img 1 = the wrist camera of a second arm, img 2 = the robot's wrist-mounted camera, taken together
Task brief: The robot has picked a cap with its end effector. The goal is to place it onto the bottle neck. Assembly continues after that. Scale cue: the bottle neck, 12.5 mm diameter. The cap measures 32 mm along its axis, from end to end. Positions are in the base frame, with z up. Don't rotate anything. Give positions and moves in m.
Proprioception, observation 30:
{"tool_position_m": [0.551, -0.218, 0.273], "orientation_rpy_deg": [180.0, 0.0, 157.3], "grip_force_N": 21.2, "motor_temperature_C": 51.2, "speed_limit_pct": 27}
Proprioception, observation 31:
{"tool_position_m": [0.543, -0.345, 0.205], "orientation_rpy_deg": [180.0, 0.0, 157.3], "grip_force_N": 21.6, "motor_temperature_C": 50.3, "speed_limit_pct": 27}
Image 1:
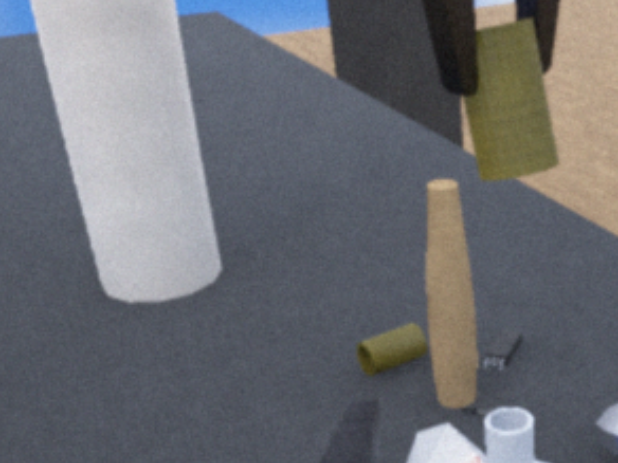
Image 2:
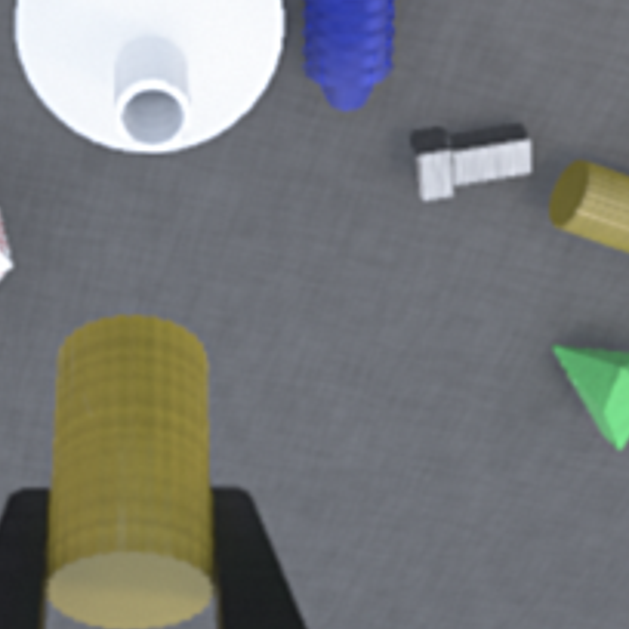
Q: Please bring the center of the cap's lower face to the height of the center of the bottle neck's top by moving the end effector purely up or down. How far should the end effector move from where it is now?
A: [0.000, 0.000, -0.067]
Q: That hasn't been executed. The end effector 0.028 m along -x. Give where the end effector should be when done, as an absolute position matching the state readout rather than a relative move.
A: [0.515, -0.345, 0.205]
